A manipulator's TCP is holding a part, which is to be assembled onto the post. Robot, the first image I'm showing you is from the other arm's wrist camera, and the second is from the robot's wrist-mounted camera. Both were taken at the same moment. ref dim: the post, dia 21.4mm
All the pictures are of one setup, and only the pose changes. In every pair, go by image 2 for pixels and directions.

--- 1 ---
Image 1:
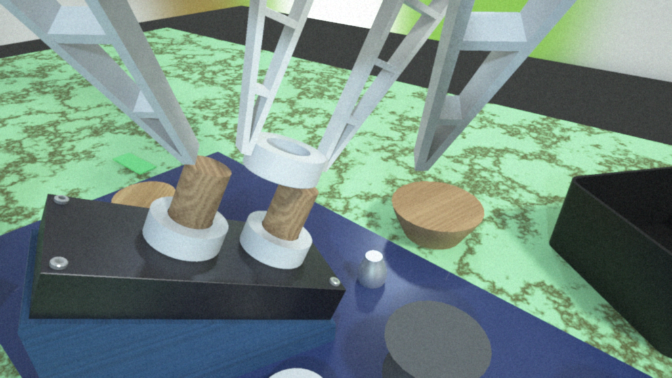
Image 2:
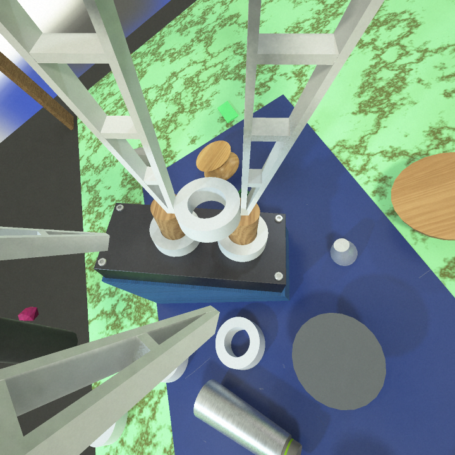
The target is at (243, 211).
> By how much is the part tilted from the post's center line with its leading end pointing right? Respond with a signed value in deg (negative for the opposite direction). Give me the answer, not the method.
3
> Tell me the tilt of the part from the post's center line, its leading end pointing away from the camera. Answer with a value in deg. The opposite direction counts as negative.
-4
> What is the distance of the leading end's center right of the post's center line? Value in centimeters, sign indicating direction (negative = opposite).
-2.11
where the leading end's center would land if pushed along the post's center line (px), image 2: (210, 222)

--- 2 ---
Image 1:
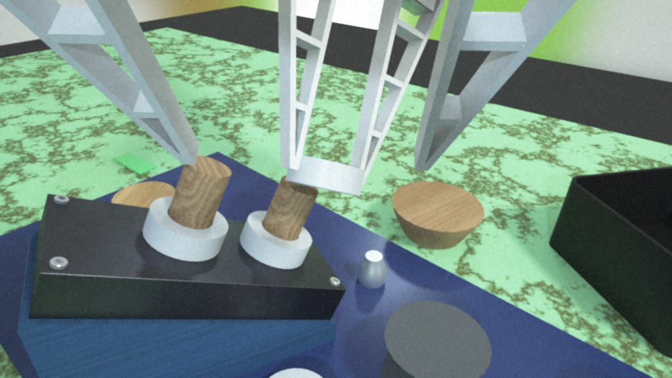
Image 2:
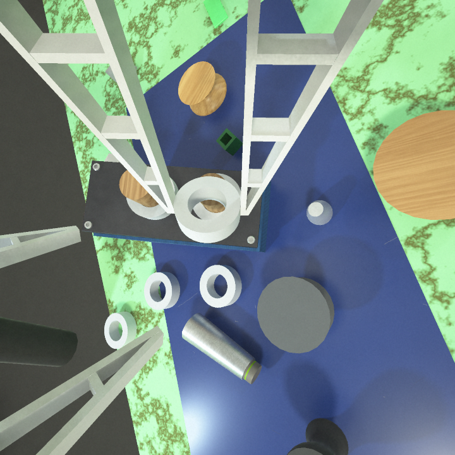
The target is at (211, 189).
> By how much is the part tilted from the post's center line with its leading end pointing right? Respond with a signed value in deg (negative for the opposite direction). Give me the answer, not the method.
-3
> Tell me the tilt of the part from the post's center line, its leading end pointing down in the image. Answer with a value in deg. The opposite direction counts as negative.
23
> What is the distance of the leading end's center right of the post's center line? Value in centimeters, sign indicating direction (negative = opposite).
-0.02
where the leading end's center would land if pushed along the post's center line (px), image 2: (210, 216)
